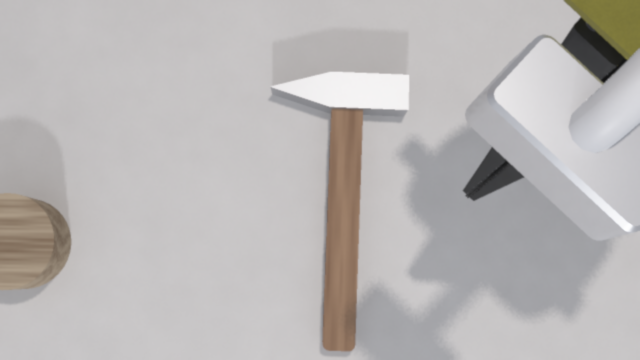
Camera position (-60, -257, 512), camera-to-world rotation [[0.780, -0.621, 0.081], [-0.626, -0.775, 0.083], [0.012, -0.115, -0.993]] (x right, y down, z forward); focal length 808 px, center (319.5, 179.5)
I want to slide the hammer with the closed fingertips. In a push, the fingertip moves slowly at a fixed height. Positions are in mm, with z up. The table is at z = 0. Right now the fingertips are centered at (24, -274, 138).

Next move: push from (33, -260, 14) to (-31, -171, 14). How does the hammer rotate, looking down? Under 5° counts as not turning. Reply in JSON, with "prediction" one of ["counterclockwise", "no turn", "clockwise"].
{"prediction": "clockwise"}
